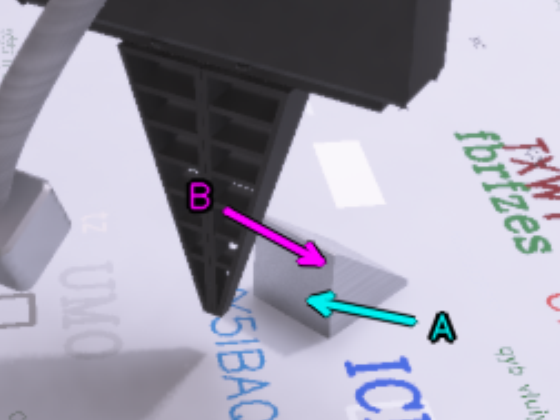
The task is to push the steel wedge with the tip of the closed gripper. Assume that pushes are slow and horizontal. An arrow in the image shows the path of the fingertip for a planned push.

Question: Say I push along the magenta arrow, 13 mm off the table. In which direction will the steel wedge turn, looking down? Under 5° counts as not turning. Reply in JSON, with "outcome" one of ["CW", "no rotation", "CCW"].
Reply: {"outcome": "CW"}
